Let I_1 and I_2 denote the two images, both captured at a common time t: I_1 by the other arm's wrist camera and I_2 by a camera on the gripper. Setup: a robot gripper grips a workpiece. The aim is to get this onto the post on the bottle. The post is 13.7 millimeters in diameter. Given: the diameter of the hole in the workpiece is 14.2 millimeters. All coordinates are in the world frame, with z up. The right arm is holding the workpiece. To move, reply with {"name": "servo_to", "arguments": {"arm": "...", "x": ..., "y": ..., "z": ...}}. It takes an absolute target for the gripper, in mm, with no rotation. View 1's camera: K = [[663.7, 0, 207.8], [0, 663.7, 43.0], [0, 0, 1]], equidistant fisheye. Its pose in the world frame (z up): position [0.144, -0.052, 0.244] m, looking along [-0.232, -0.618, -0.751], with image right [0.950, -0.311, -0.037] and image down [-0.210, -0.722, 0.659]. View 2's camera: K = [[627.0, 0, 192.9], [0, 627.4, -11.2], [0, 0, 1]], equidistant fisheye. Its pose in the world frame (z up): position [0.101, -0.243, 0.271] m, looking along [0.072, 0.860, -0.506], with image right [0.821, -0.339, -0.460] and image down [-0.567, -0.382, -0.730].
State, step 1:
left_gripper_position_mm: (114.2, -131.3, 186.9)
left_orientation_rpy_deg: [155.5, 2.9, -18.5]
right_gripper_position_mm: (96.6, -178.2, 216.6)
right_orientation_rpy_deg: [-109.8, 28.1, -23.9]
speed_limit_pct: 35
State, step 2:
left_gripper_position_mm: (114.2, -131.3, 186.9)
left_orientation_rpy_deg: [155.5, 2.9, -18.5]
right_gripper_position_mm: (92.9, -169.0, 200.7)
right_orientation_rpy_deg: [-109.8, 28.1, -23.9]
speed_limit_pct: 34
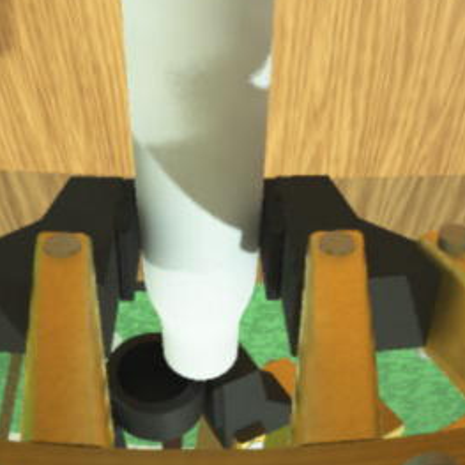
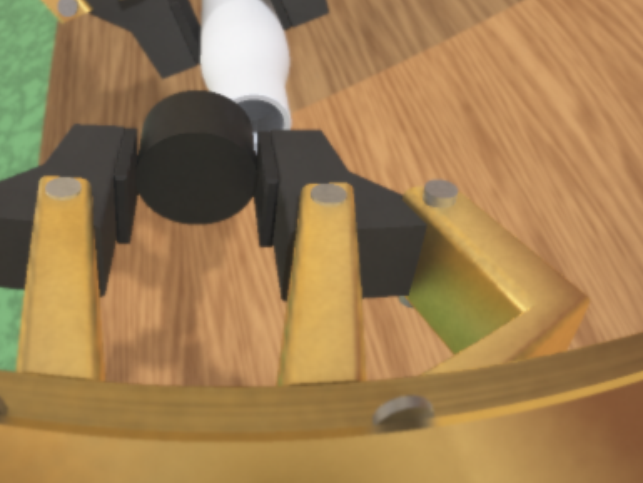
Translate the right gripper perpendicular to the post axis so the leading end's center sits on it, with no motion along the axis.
{"name": "servo_to", "arguments": {"arm": "right", "x": 100.8, "y": -172.4, "z": 196.8}}
